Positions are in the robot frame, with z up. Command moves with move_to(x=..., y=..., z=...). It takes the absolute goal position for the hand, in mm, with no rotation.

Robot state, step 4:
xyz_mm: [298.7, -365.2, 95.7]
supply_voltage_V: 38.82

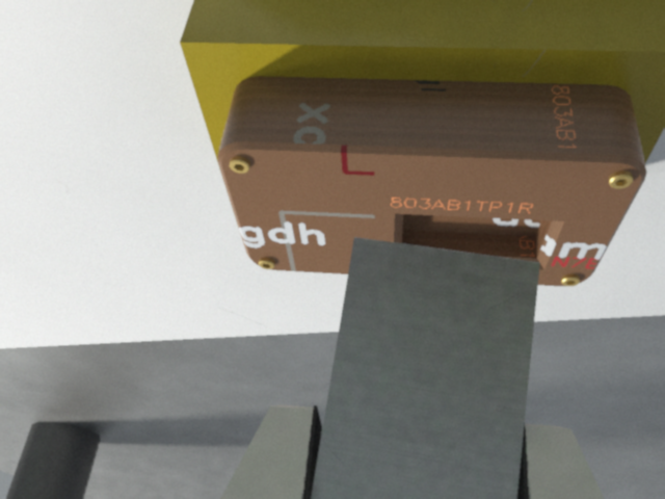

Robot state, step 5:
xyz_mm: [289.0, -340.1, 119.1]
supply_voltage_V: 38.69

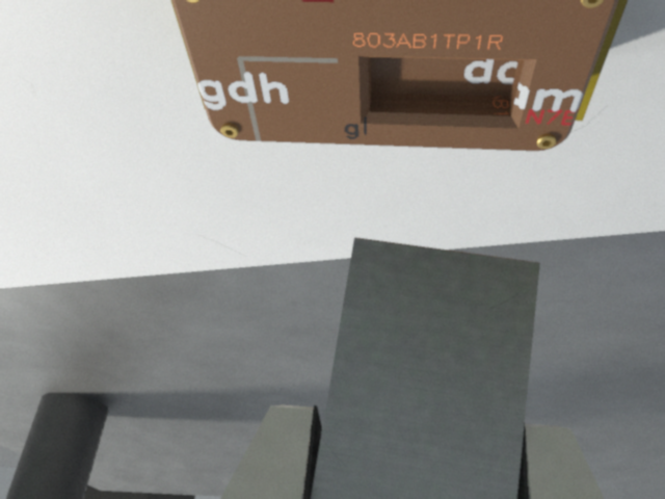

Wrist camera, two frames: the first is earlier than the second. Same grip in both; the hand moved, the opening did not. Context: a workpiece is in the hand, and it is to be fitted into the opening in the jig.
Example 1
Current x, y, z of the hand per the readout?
[289.0, -340.1, 119.1]
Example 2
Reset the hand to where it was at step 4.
move_to(x=298.7, y=-365.2, z=95.7)
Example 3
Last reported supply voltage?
38.69 V
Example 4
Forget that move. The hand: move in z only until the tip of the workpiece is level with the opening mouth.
move_to(x=289.0, y=-340.1, z=72.2)
